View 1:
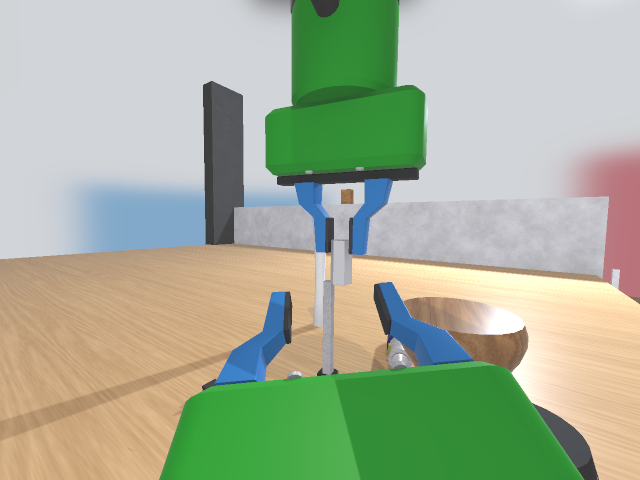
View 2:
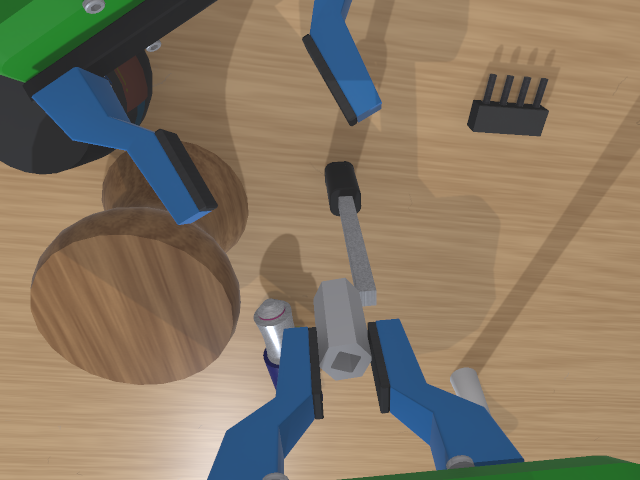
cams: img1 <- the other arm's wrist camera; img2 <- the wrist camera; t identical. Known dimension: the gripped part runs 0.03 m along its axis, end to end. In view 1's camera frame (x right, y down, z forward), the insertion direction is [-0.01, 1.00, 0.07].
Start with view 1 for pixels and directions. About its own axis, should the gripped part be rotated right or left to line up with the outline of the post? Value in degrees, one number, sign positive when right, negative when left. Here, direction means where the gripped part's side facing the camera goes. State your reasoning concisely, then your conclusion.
Across its leading end, its midline runs from (334, 281) to (347, 284)
Matched to the post, that would run from (332, 282) to (350, 284)
So it's rolled about 24° left
Answer: 24
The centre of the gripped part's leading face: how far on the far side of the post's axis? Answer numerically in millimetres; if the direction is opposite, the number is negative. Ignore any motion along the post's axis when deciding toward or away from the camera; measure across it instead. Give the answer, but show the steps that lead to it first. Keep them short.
View 1: leading end at (341, 283), post at (329, 281)
View 2: leading end at (336, 294), post at (367, 298)
Let g be the gap along the axis, d the offset away from view 1's camera, and s the offset to the right in view 1
s ≈ 8.5 mm
In view 1 it looks -1.2 mm out along the axis: 0.98 g + 0.21 d = -1.2
In view 2 it looks -3.3 mm out along the axis: 0.64 g + 0.75 d + 0.16 s = -3.3
Solving: g = 0.1 mm, d = -6.3 mm
Answer: -6.3
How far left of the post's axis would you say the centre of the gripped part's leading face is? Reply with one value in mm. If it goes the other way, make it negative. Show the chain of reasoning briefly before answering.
Leading end at (341, 283), post at (329, 281)
Gap along the axis ≈ 0.2 mm
Pushed straight on, it lands at (341, 283)
Its miss has a component of 12.0 px right
Scale that way ≈ 1.42 px/mm
Offset = 12.0 / 1.42 = 8.5 mm
Answer: -8.5
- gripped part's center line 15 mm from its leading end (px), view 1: (341, 261)
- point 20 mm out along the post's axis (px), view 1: (329, 253)
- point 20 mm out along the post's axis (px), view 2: (376, 341)
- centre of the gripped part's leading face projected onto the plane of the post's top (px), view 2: (336, 294)
